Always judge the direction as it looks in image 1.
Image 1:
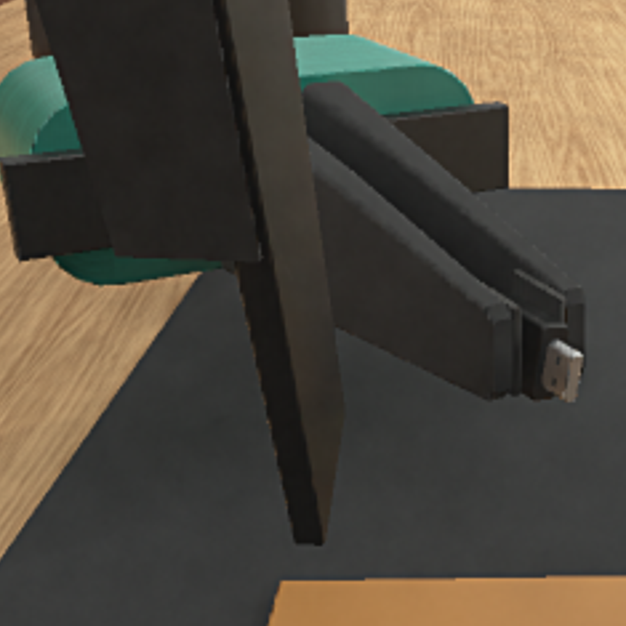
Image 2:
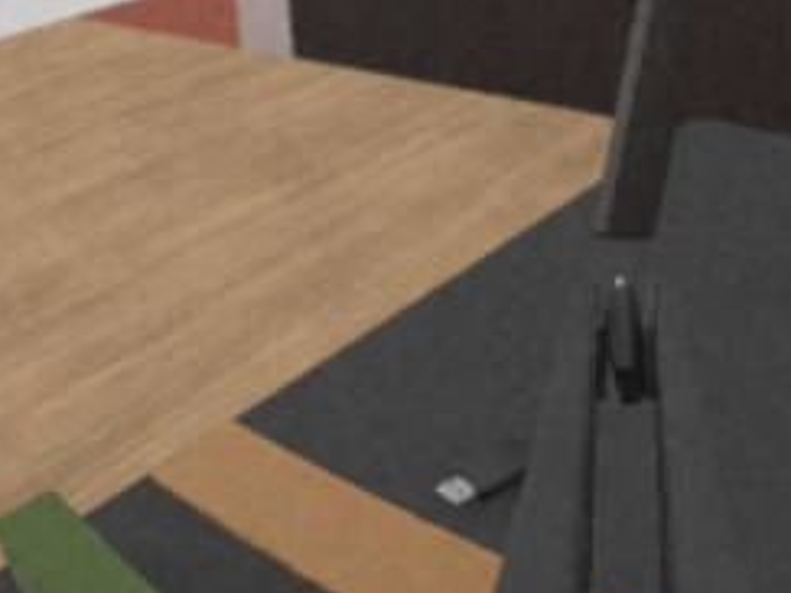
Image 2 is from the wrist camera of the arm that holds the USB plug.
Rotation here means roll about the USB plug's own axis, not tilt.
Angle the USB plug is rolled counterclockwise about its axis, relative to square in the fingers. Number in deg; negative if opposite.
-12
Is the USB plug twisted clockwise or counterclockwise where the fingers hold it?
Clockwise
